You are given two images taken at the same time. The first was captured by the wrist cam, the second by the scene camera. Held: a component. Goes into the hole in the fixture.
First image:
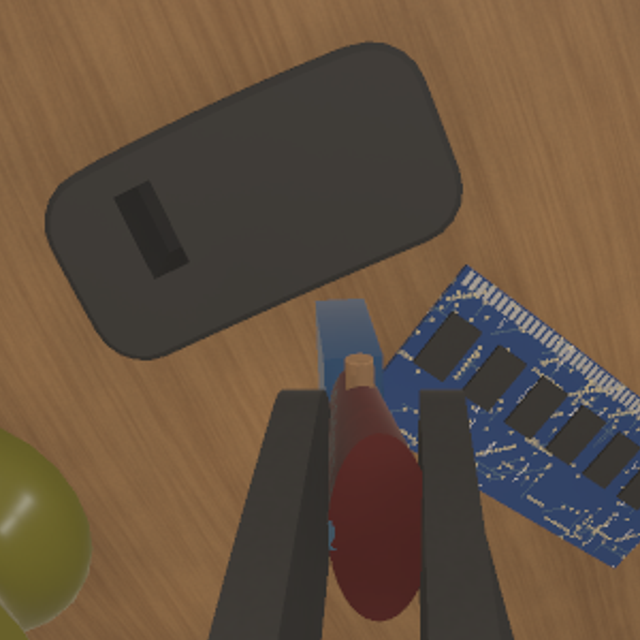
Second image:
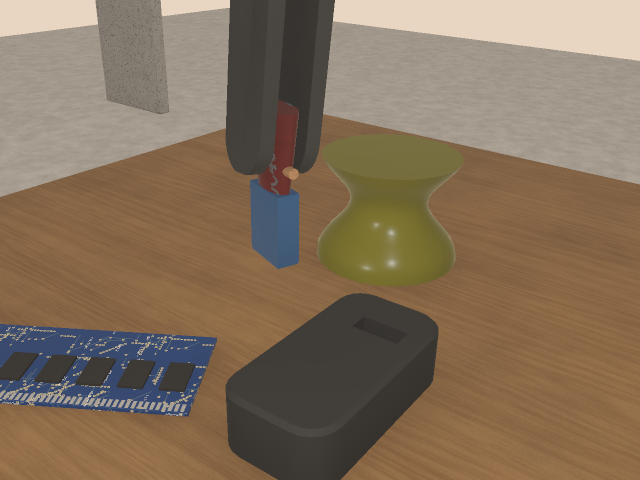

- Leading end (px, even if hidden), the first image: [340, 350]
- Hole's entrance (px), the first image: [151, 230]
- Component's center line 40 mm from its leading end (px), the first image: [372, 499]
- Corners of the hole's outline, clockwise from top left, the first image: [113, 197], [149, 179], [190, 262], [154, 279]
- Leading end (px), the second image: [274, 256]
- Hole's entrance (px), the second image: [380, 329]
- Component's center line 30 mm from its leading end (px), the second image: [273, 162]
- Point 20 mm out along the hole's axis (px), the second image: [383, 276]
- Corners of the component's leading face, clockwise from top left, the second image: [252, 248], [271, 243], [297, 263], [278, 269]
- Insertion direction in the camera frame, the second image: [-0.02, 0.90, 0.44]
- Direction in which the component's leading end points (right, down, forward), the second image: [-0.02, 0.90, 0.44]
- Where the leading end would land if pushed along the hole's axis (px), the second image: [275, 337]
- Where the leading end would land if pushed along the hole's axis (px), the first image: [328, 290]
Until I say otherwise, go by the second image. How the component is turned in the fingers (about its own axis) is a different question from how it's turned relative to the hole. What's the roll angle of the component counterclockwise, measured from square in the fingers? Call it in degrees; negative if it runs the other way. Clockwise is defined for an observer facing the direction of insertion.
-0.2
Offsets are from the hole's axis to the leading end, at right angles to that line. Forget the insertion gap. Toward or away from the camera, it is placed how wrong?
Too much toward the camera
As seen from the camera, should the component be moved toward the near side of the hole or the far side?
far
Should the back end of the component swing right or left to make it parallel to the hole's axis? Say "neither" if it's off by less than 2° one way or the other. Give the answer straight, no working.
neither
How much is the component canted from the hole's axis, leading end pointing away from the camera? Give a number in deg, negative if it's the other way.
0.0
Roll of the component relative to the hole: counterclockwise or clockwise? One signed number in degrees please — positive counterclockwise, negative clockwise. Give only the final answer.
-21.3
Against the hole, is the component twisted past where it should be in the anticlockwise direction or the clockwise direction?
clockwise
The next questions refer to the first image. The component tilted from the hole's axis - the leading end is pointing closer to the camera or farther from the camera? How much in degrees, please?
0.0°
